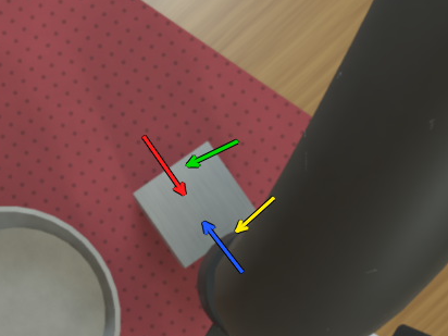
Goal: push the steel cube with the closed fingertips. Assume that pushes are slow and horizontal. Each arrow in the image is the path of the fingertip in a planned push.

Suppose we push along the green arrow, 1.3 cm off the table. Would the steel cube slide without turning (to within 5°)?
No.
